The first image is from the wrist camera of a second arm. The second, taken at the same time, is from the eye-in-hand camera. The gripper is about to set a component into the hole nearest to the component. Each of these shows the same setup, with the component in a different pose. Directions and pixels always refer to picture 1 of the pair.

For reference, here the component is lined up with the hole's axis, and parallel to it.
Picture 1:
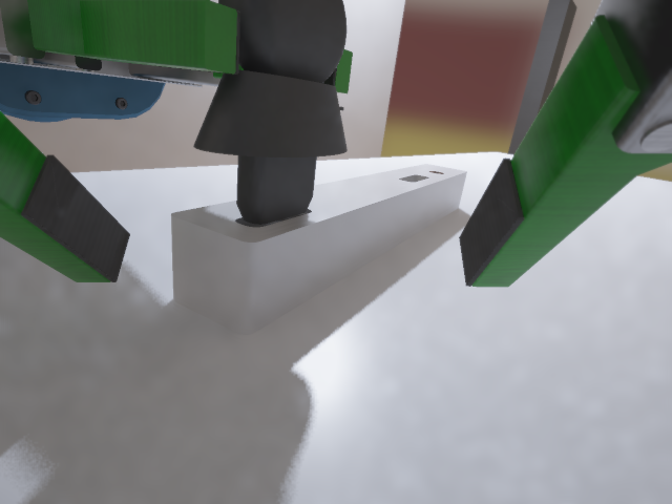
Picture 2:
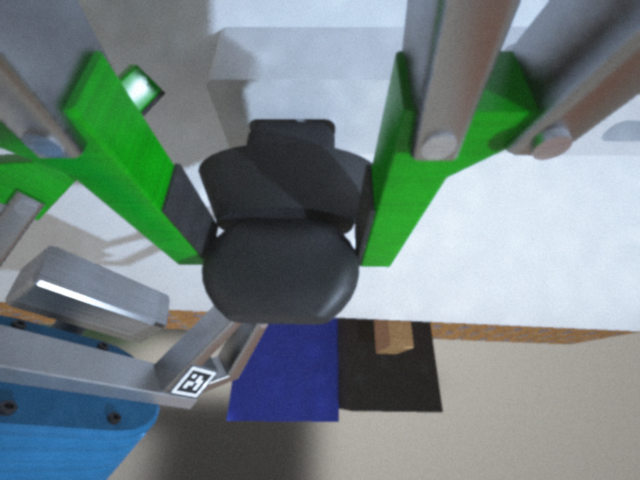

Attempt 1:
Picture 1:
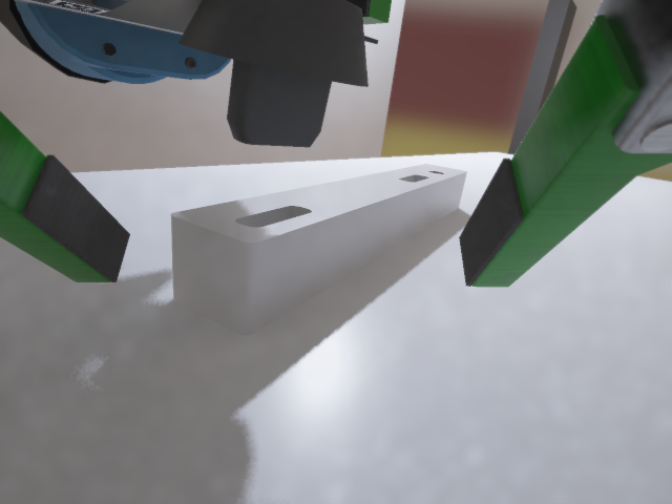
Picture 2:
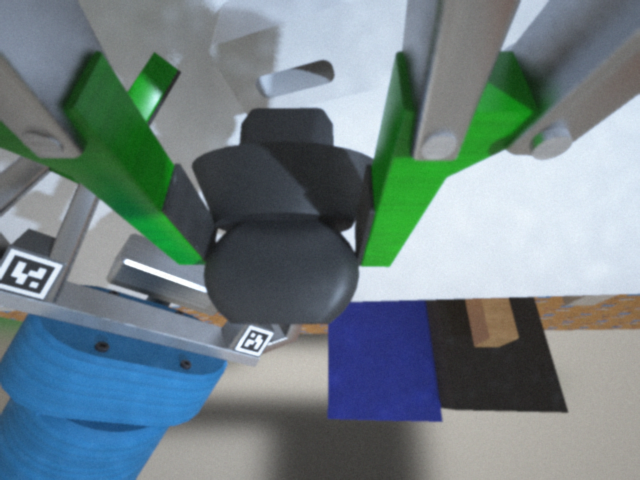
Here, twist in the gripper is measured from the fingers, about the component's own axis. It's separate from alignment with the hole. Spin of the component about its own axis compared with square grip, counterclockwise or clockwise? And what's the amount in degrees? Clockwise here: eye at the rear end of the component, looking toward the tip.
0 degrees
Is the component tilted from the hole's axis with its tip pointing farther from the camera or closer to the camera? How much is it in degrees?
7 degrees farther
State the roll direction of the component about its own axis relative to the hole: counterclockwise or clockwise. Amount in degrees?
16 degrees clockwise
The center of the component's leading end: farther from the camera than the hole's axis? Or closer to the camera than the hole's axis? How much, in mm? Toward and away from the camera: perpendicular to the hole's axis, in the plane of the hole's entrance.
1.9 mm farther
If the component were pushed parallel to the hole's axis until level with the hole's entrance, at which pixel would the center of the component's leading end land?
(269, 213)
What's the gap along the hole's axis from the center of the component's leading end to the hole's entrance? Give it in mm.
21.7 mm

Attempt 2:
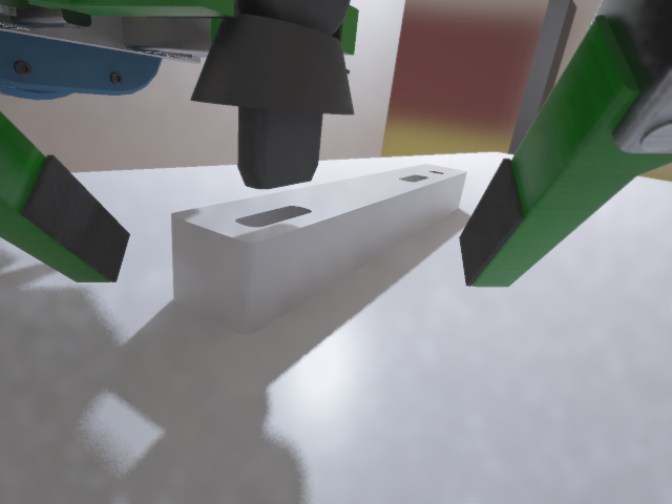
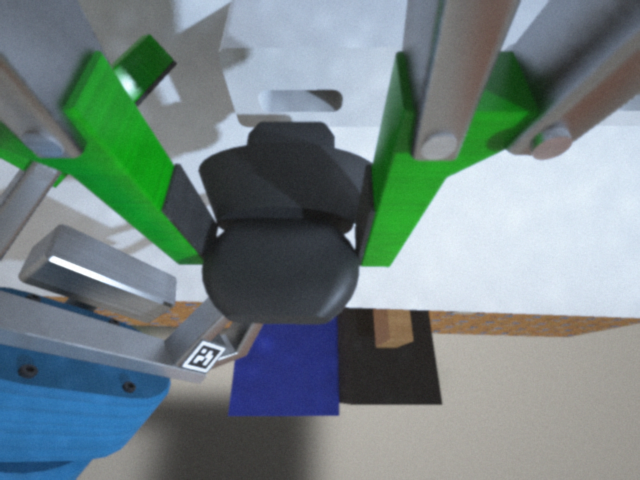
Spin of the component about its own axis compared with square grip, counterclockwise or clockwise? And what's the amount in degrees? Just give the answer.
0 degrees
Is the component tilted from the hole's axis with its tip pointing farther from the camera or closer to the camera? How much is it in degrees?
0 degrees
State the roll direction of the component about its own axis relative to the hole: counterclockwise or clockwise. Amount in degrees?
0 degrees
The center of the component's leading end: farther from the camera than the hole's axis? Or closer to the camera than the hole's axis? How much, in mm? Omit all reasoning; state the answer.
3.8 mm closer
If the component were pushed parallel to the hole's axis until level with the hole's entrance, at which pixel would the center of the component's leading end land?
(277, 219)
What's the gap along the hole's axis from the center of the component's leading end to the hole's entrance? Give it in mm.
11.1 mm

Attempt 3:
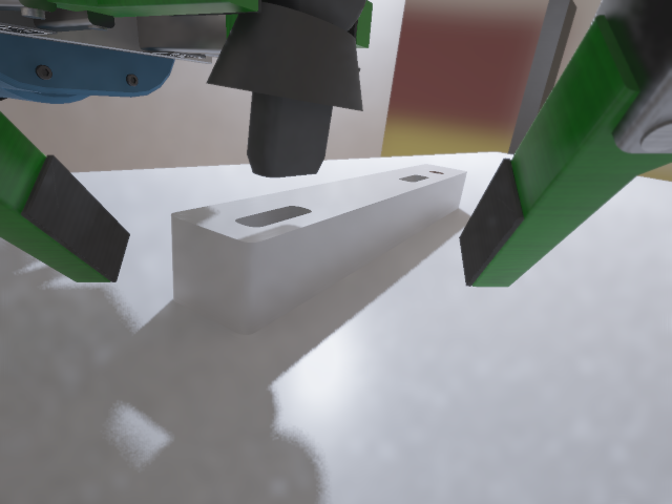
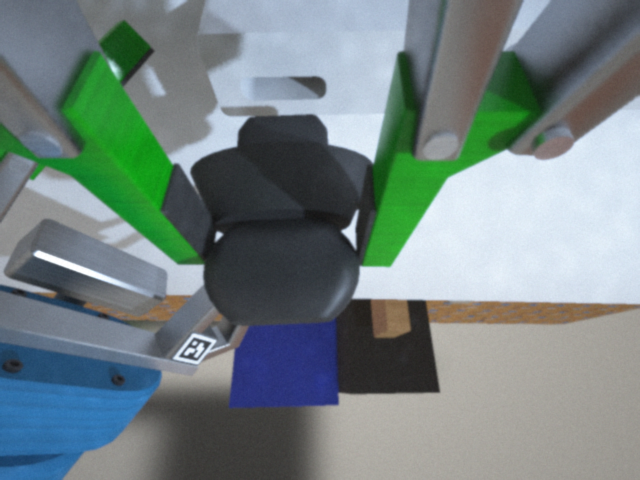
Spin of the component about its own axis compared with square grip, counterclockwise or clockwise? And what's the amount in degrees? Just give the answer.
0 degrees
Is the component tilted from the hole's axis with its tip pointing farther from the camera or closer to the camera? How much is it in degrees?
0 degrees
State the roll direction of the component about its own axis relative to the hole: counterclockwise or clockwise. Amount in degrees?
0 degrees
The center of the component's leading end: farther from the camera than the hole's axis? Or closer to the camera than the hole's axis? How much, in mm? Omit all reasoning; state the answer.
1.6 mm closer
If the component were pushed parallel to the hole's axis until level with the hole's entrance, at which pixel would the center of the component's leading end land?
(283, 217)
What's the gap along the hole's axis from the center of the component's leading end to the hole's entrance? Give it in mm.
13.7 mm

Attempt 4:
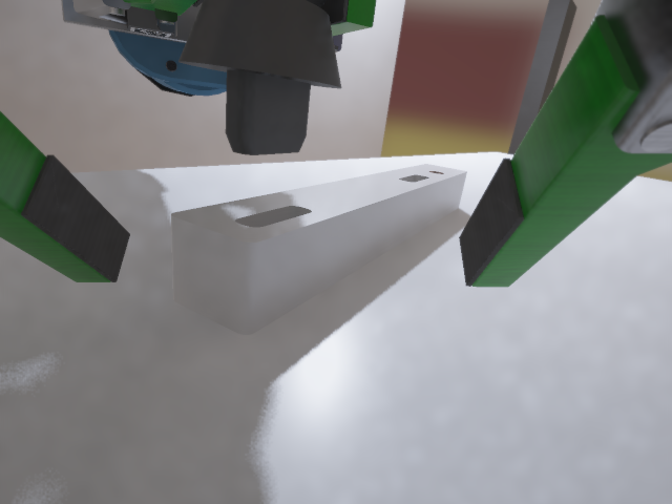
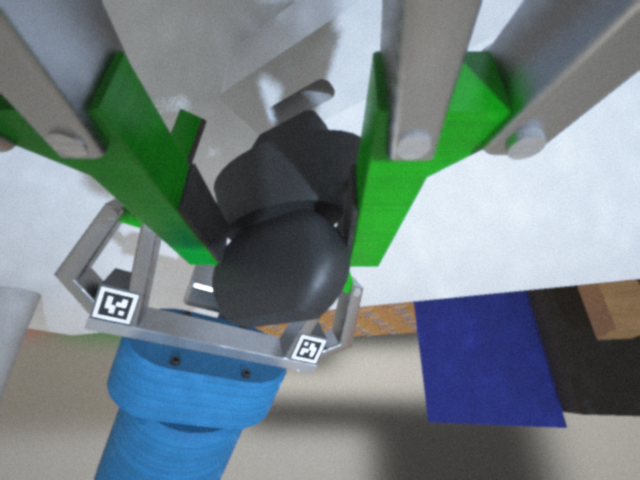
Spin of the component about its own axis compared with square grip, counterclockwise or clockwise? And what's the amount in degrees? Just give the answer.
32 degrees counterclockwise
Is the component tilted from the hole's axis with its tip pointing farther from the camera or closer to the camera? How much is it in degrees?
0 degrees
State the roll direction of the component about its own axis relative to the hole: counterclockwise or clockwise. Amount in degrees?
0 degrees
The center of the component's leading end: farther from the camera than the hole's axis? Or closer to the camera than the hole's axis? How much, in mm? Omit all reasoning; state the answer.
3.3 mm farther
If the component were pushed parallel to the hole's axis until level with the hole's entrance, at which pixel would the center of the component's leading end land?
(264, 211)
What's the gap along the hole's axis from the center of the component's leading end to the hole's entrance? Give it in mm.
18.6 mm

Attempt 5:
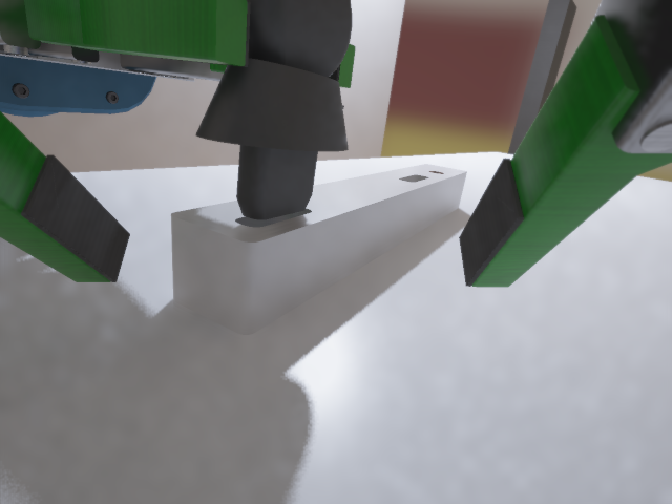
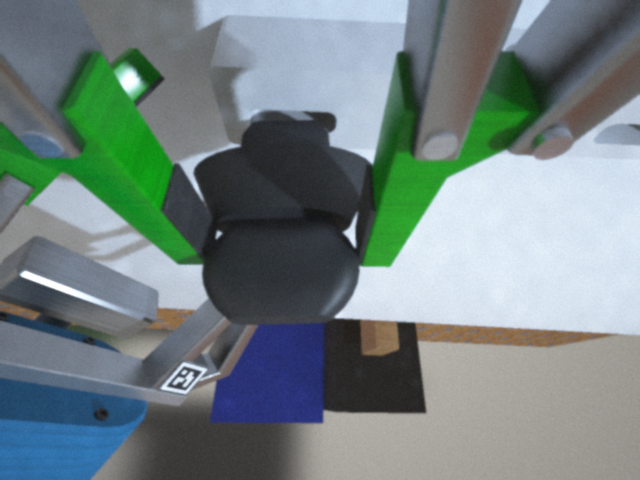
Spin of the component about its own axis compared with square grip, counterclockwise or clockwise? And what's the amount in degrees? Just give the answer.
0 degrees
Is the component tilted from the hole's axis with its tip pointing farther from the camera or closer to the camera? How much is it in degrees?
1 degree closer
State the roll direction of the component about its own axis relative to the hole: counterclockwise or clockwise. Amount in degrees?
3 degrees counterclockwise
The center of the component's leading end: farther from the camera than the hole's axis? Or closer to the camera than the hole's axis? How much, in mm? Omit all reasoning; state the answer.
2.9 mm closer
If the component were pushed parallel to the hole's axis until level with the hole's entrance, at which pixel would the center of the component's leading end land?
(275, 218)
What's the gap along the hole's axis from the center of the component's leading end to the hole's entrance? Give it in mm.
2.0 mm
